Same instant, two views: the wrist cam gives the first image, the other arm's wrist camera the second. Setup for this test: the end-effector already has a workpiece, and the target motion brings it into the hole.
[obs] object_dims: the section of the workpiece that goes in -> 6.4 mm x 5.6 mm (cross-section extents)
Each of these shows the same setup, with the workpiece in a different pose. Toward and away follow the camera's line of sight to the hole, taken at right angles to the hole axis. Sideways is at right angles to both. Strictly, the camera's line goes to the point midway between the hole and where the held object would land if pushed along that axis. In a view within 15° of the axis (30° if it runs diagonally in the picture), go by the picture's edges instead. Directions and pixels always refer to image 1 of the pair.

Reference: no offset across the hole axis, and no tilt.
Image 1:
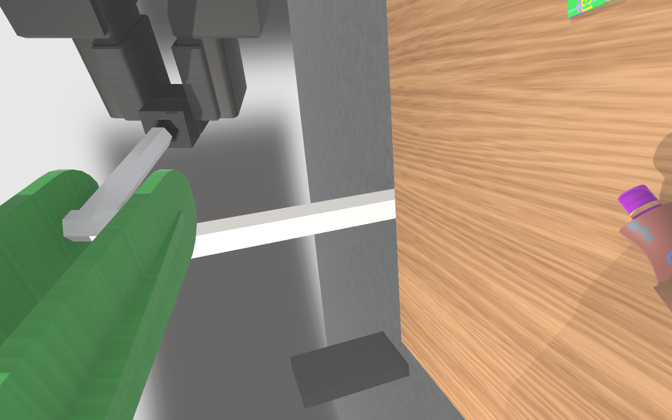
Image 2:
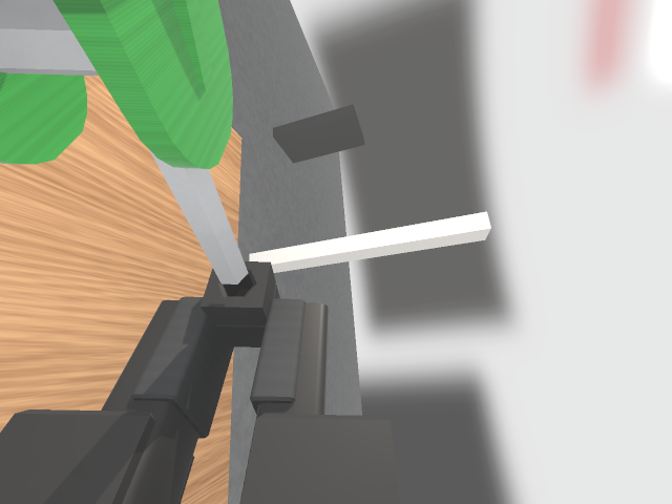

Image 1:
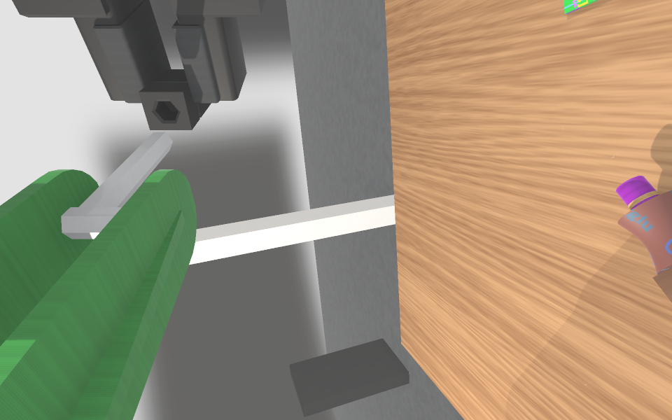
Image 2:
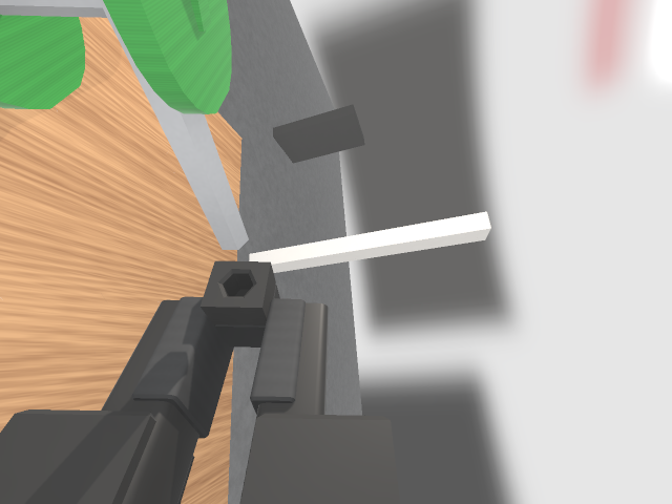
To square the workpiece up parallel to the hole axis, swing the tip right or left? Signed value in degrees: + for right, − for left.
-1.4

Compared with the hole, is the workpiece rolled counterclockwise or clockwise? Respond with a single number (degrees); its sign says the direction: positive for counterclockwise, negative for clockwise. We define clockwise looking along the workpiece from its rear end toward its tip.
0.0
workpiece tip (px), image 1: (162, 140)

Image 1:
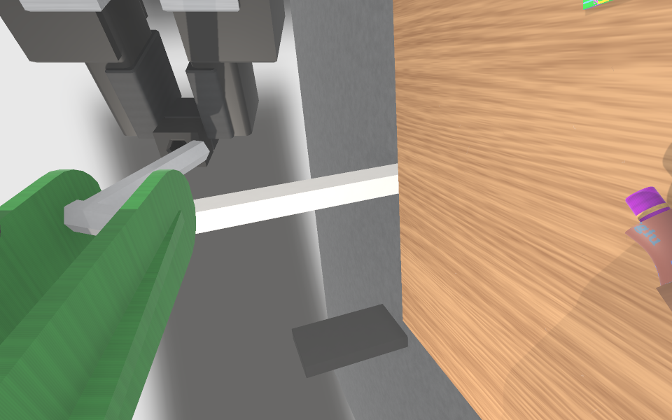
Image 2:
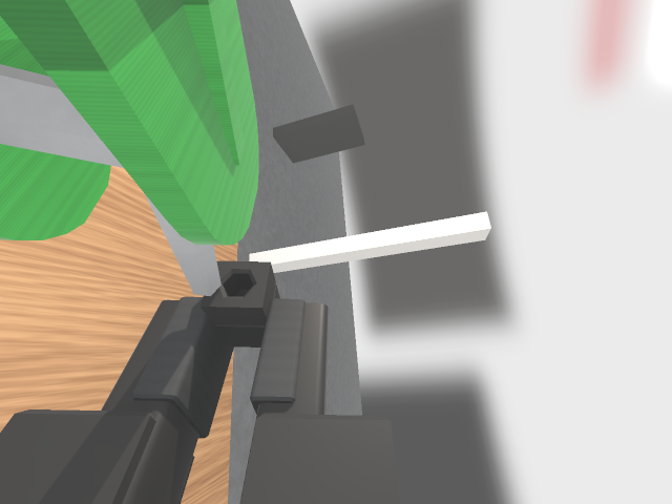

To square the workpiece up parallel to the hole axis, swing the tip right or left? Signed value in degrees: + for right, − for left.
-18.7

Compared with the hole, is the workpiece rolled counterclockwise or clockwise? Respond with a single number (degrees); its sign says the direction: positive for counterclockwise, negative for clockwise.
0.0
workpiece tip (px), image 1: (200, 149)

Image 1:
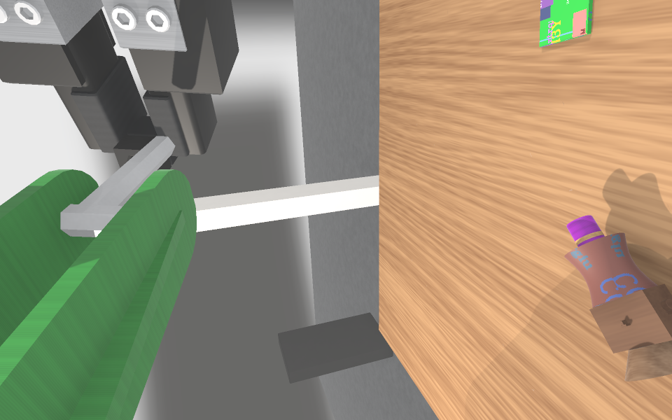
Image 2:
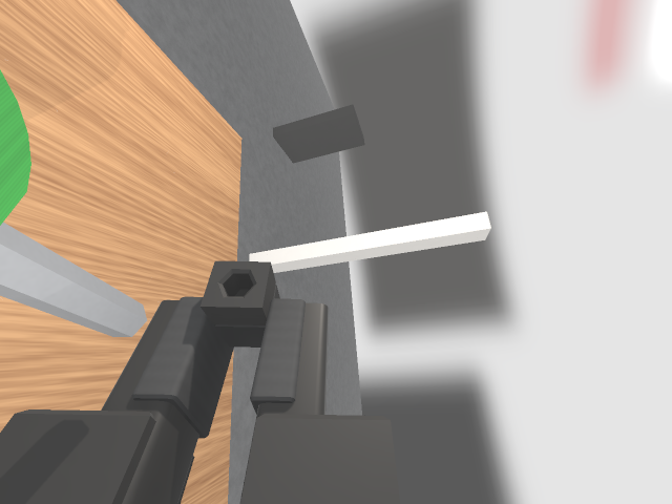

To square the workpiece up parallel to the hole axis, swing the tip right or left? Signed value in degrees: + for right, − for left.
-5.2

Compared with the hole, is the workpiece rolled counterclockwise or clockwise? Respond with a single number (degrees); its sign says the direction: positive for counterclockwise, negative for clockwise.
0.5
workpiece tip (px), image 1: (164, 145)
